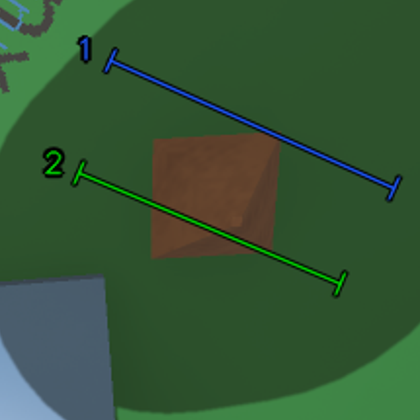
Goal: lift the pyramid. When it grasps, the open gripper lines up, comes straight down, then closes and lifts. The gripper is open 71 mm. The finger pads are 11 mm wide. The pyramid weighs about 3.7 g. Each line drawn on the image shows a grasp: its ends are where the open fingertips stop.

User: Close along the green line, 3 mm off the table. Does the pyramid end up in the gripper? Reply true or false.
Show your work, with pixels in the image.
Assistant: Open fingertips: (78, 172) and (340, 283)
Way in: clear.
The fingers overlap it by 16 mm from their tips.
They meet a corner or a slope.
That's too steep for friction to hold.
Answer: false
